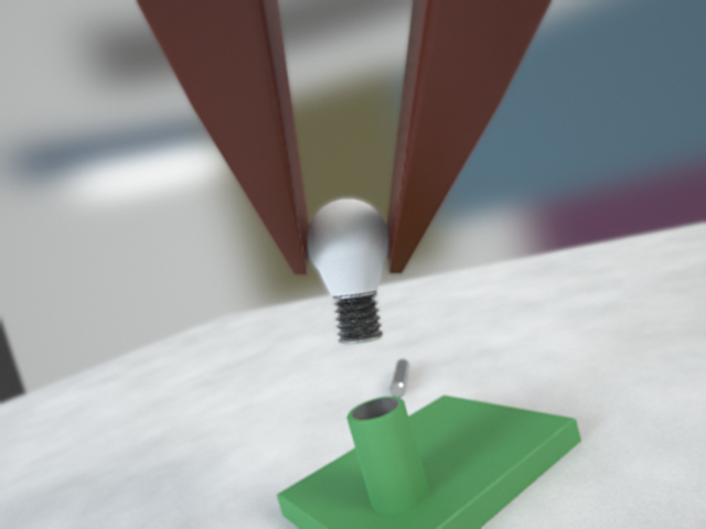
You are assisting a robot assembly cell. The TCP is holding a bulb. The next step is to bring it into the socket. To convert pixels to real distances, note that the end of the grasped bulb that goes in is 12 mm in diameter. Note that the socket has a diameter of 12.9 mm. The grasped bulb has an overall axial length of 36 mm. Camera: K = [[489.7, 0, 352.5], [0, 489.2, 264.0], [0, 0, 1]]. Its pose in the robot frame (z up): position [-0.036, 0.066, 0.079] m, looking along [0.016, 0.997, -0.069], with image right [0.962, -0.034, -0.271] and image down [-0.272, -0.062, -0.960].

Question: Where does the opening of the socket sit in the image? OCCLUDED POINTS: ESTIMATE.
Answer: (375, 408)
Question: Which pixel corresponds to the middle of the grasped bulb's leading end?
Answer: (360, 339)
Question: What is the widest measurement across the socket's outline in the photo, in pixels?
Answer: 49
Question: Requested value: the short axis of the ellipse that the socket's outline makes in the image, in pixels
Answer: 18
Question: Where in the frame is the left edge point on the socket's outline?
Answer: (351, 415)
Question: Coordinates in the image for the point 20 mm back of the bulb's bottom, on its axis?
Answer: (350, 261)
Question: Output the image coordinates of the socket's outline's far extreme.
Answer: (372, 400)
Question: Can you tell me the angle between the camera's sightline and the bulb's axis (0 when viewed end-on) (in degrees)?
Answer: 82
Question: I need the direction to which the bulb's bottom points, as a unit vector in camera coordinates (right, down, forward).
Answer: [0.13, 0.99, -0.01]
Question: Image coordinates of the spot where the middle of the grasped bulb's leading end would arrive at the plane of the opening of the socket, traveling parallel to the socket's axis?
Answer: (381, 412)
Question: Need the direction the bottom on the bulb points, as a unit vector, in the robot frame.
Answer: [-0.15, -0.07, -0.99]
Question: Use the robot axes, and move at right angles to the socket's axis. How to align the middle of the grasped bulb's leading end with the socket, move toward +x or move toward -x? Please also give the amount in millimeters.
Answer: 1 mm -x
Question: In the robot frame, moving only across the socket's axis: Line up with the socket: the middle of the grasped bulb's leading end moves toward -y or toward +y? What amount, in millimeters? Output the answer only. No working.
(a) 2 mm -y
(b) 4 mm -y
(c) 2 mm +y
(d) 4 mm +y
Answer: d
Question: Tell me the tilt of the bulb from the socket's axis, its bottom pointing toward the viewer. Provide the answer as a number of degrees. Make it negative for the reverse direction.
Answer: 4
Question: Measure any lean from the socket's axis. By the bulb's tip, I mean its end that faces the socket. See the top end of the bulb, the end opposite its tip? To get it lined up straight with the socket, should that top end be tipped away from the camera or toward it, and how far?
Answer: Toward the camera, 4 degrees.
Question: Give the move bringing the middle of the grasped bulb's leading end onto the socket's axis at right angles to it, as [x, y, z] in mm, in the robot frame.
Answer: [-1.3, 3.8, 0.0]
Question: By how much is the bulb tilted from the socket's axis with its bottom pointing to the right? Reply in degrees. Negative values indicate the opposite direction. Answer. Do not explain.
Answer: -9
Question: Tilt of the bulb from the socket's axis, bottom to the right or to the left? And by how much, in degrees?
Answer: 9° left
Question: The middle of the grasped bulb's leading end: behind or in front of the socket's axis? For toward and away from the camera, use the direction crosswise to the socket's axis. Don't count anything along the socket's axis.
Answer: In front
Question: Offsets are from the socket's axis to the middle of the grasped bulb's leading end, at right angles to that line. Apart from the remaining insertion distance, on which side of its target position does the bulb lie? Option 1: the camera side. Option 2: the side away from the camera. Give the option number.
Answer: 1
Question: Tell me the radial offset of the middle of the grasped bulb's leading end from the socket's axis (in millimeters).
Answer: 4
